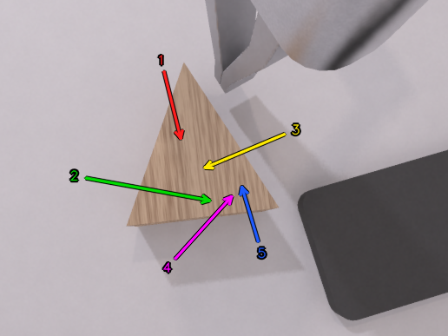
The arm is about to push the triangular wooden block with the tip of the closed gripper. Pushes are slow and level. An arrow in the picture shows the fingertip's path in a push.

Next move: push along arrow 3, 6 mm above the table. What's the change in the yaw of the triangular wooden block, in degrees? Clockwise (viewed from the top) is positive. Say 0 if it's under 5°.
0

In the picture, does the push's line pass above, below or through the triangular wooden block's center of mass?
Through it

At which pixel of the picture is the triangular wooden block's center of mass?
(195, 169)

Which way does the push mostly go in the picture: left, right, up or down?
left

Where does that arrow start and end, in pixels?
From (284, 134) to (205, 167)
